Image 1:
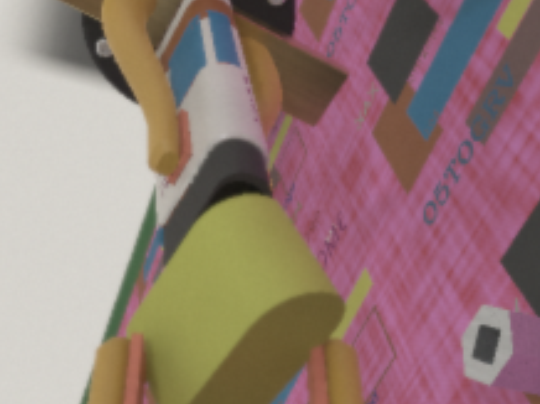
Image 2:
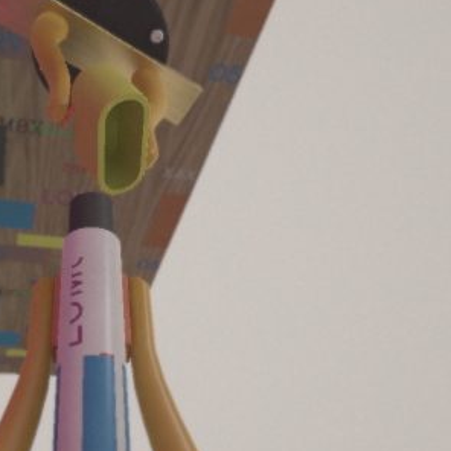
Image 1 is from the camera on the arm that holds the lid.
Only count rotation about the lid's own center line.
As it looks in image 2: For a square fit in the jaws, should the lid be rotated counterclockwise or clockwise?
Clockwise
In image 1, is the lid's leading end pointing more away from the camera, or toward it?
Away
